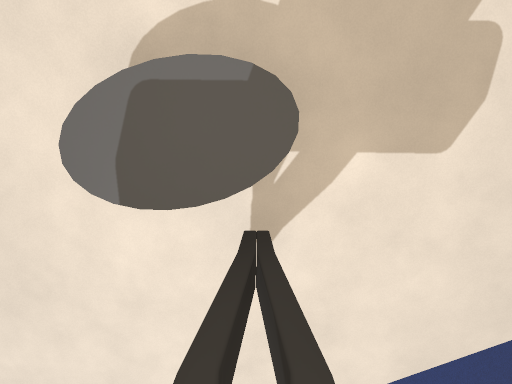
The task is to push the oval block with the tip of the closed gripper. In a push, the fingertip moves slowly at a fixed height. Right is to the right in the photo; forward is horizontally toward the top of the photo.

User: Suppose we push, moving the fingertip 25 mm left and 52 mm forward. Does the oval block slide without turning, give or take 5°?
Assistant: Yes.
